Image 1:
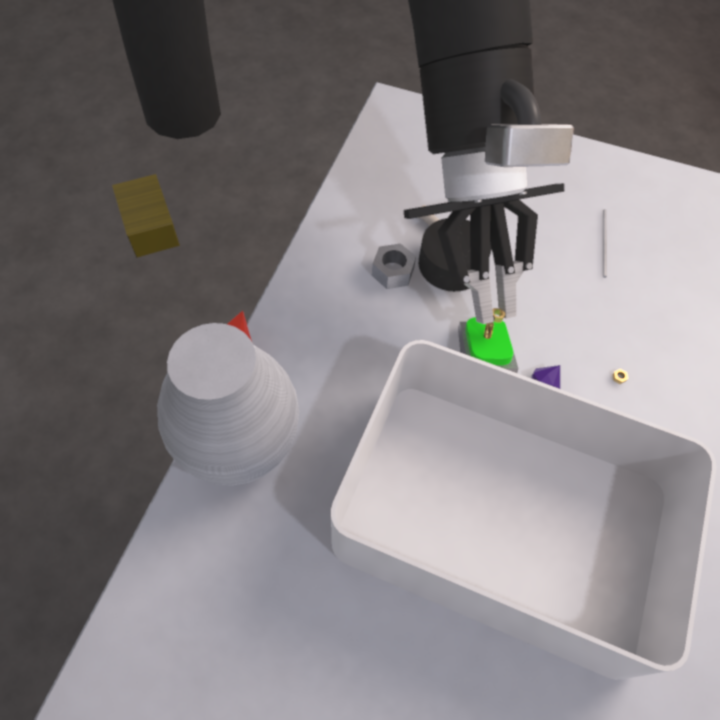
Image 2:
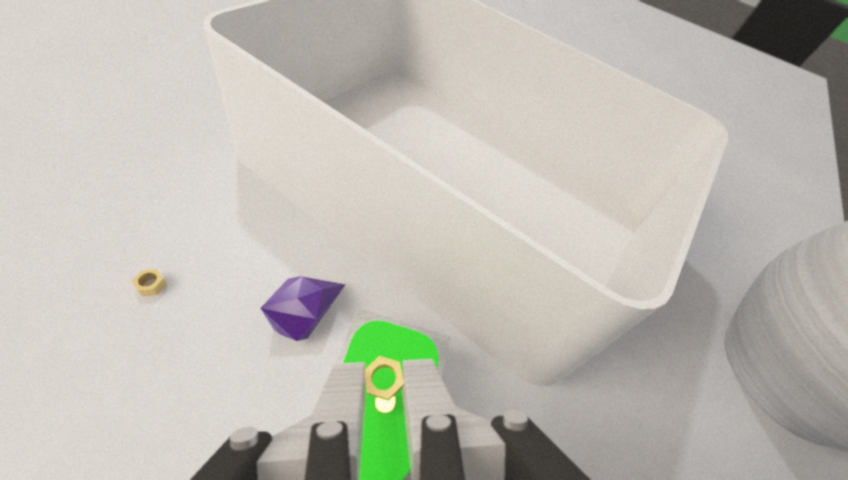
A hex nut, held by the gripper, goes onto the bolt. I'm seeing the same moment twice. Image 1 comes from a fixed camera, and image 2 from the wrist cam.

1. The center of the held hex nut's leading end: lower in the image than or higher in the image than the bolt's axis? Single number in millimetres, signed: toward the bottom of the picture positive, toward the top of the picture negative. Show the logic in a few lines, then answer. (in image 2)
Leading end at (384, 380), bolt at (385, 401)
Gap along the axis ≈ 9.7 mm
Pushed straight on, it lands at (384, 381)
Its miss has a component of 20.7 px toward the top of the picture
Scale that way ≈ 3.63 px/mm
Offset = 20.7 / 3.63 = 5.7 mm
Answer: -5.7

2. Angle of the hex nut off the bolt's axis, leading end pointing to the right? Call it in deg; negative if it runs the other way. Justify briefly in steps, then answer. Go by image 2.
Leading end at (384, 380)
10 mm back along its center line: (382, 373)
If it were straight, that would be at (384, 379)
The difference has a component of 1.9 px to the left
At about 3.99 px/mm, that's 1.9 / 3.99 = 0.5 mm
Its rear end leans asin(0.5 / 10) = 3° that way, so its leading end points to the right
Answer: 3
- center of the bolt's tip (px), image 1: (490, 323)
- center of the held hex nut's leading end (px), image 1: (496, 317)
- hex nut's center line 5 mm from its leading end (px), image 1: (498, 313)
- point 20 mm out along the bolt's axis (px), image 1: (494, 302)
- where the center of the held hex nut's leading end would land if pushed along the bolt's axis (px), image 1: (494, 328)

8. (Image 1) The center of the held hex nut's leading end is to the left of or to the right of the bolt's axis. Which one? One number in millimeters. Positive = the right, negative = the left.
3.5

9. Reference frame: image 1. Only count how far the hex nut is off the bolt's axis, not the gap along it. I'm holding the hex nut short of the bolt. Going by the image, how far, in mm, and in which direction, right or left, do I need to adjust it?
3.5 mm, left
